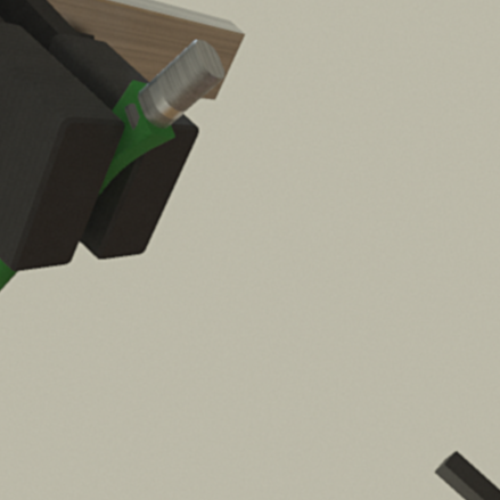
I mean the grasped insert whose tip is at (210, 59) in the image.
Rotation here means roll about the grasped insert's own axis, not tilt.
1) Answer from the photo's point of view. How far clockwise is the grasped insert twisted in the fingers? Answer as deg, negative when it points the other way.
10.0
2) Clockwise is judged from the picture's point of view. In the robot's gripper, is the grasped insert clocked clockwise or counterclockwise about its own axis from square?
Clockwise
